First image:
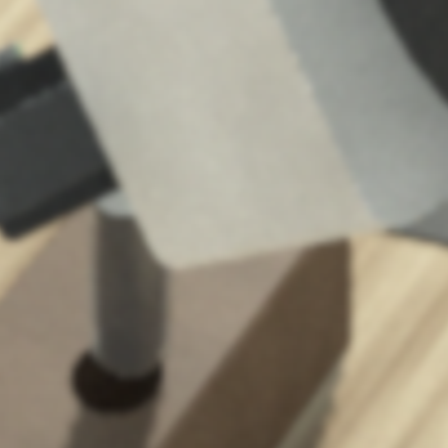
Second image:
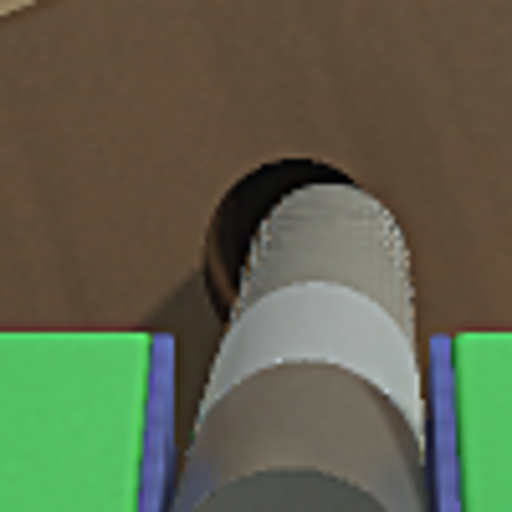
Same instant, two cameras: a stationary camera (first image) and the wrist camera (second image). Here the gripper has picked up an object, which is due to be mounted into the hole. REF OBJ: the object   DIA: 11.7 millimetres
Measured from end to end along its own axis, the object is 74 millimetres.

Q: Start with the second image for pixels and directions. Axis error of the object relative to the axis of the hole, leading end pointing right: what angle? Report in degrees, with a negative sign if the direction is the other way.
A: 0
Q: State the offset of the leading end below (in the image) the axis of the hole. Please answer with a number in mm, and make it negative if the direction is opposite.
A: 0.2
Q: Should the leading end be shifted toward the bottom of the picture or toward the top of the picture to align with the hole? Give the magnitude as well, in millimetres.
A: up, 0.2 mm
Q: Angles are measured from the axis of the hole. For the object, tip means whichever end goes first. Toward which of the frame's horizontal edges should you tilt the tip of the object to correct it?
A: Toward the bottom edge
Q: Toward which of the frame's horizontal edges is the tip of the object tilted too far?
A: Toward the top edge
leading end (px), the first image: (131, 345)
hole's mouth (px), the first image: (117, 375)
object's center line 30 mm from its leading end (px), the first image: (130, 212)
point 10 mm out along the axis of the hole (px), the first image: (113, 329)
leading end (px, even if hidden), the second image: (329, 268)
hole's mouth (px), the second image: (295, 258)
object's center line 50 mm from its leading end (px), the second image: (307, 463)
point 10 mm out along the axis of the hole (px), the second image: (289, 272)
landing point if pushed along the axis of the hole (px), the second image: (331, 262)
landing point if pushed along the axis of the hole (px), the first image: (133, 367)
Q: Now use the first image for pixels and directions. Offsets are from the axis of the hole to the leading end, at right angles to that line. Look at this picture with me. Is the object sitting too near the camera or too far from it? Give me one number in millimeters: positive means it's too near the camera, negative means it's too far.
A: -1.2 mm
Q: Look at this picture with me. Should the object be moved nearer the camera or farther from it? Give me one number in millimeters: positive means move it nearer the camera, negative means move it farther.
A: +1.2 mm
